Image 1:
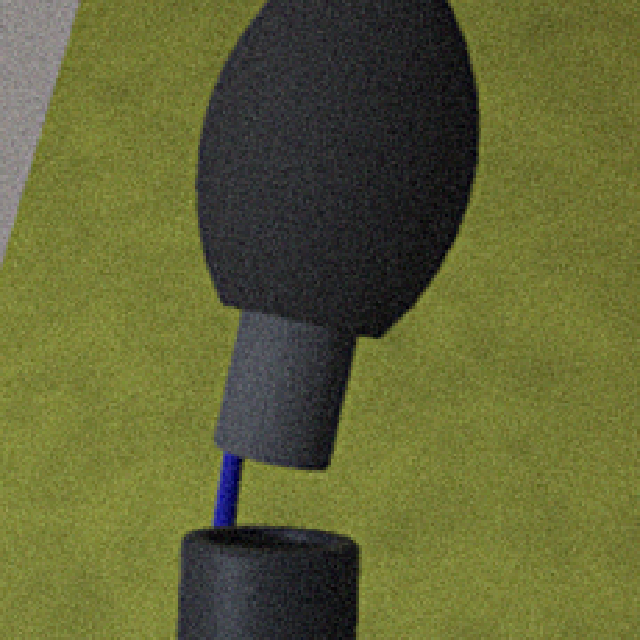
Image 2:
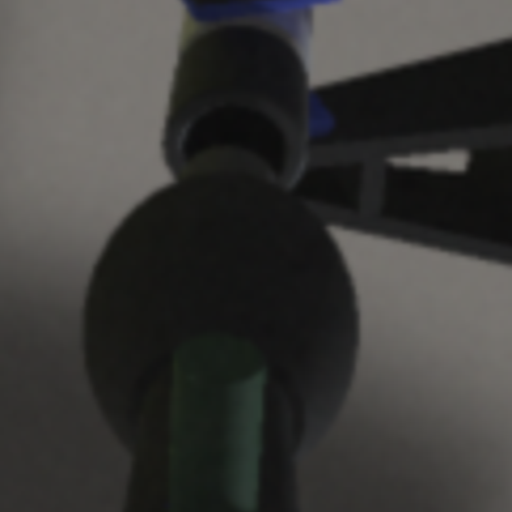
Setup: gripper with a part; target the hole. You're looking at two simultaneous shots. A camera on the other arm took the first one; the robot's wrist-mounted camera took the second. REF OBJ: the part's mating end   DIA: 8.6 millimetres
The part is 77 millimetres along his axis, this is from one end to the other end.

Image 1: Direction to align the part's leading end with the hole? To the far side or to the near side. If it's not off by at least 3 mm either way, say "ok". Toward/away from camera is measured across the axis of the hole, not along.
ok
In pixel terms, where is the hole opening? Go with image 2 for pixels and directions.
(233, 151)
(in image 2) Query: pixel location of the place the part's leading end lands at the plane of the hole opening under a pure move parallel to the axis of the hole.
(231, 152)
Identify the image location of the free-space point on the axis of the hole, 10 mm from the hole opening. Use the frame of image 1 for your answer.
(275, 396)
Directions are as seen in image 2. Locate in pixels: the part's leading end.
(227, 190)
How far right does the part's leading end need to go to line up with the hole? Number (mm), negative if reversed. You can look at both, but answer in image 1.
0
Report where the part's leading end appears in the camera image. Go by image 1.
(270, 457)
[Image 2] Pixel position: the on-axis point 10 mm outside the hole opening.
(226, 220)
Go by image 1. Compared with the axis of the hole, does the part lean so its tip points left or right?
left
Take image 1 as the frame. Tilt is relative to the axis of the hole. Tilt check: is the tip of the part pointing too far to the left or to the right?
left
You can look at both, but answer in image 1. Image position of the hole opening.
(270, 537)
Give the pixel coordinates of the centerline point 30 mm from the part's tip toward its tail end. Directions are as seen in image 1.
(359, 50)
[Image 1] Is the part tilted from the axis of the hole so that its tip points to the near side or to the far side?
far side
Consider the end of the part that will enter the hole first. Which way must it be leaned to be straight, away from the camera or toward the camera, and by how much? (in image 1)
Toward the camera, 2°
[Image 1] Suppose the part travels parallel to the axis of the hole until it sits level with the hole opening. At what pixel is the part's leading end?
(267, 537)
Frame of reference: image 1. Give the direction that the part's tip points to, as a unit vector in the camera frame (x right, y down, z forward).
[-0.21, 0.98, -0.01]
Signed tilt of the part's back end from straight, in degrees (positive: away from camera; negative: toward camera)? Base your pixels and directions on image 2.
-11°
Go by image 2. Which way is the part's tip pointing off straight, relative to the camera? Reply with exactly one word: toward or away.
away
